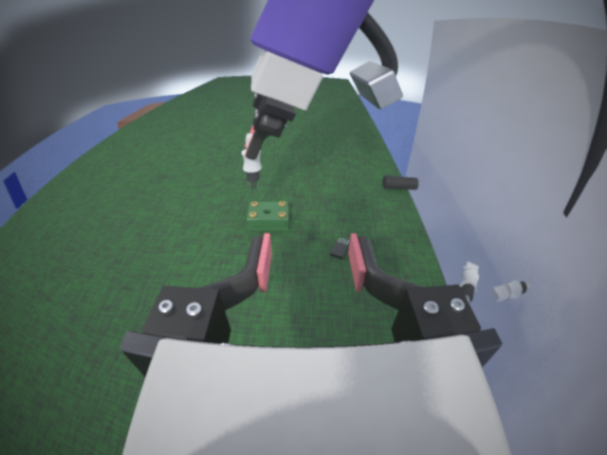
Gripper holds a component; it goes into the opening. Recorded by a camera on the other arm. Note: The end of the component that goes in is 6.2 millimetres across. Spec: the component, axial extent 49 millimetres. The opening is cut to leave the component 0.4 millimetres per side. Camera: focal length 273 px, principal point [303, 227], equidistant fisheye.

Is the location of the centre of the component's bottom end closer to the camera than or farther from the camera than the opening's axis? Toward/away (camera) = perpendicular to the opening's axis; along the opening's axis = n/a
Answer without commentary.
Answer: farther

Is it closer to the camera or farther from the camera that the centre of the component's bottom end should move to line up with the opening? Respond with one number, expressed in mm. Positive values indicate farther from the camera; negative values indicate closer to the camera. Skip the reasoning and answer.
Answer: -3

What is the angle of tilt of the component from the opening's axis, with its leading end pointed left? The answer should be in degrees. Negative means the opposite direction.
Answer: 0

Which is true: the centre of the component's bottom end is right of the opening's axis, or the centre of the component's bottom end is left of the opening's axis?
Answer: left
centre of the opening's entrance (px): [267, 211]
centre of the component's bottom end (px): [253, 188]
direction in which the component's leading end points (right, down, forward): [-0.03, 0.77, 0.63]
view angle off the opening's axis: 54°
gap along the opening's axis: 24 mm
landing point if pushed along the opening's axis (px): [255, 210]
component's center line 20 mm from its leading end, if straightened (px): [252, 167]
